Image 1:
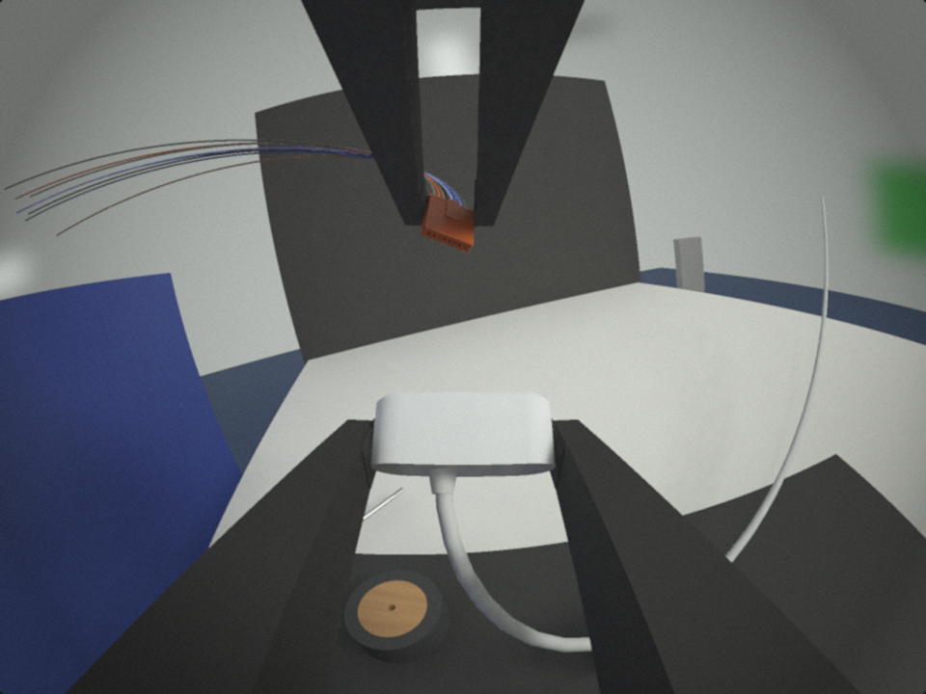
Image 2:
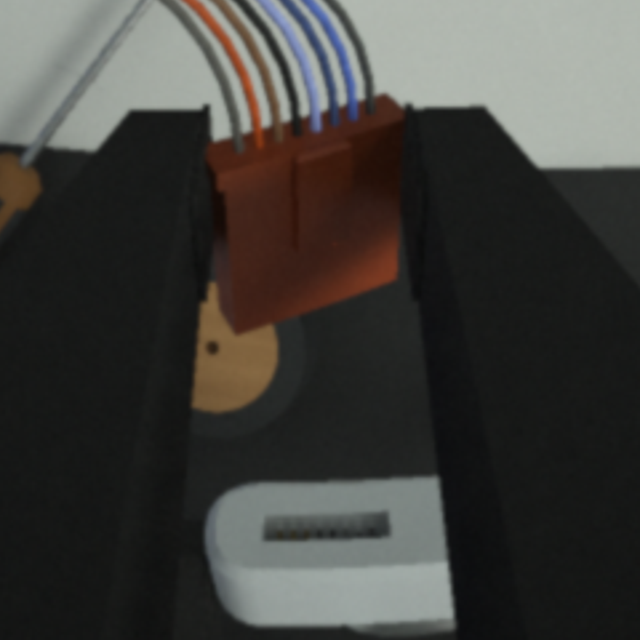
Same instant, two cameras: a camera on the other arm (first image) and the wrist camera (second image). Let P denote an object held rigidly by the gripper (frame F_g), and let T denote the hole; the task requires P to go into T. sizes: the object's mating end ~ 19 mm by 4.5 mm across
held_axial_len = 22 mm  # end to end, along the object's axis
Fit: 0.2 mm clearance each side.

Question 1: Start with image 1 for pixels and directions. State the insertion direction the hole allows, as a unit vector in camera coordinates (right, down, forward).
[0.00, 0.87, -0.50]
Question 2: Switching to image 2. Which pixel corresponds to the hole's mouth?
[325, 526]
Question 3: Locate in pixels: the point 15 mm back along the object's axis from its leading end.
[307, 188]
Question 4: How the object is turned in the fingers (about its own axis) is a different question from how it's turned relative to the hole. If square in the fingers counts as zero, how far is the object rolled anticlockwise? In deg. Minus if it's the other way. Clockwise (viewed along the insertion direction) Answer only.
27
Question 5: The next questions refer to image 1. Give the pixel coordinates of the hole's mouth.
[444, 402]
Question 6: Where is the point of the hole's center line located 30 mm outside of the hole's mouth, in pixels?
[446, 312]
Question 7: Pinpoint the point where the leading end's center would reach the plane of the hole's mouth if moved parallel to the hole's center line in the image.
[441, 398]
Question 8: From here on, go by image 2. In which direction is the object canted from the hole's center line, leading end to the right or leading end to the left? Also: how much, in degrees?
2 deg left
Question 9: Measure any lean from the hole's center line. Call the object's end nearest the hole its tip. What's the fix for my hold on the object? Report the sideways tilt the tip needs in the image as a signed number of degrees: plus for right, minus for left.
2°
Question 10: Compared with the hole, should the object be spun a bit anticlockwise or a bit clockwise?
clockwise
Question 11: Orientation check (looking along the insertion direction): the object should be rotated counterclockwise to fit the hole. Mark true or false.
False
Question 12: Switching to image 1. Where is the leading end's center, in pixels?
[447, 240]
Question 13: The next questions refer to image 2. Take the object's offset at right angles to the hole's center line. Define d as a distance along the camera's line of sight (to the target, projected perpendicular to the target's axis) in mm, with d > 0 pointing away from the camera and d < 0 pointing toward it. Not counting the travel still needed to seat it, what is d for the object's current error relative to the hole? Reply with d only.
-3.5
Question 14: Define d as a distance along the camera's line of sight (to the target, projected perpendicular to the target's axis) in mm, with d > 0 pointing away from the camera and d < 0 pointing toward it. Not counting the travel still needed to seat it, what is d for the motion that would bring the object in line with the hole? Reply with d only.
3.5
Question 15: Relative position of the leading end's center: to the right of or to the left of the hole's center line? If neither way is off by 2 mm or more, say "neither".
neither
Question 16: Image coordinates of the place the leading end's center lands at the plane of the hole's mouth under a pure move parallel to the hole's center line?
[323, 546]
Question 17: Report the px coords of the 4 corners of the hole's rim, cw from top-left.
[261, 514], [389, 510], [390, 537], [261, 541]
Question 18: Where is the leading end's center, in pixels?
[308, 296]
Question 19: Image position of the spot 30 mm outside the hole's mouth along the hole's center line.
[320, 421]
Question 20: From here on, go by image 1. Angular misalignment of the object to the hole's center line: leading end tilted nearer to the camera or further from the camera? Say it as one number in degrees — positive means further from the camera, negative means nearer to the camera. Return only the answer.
-4
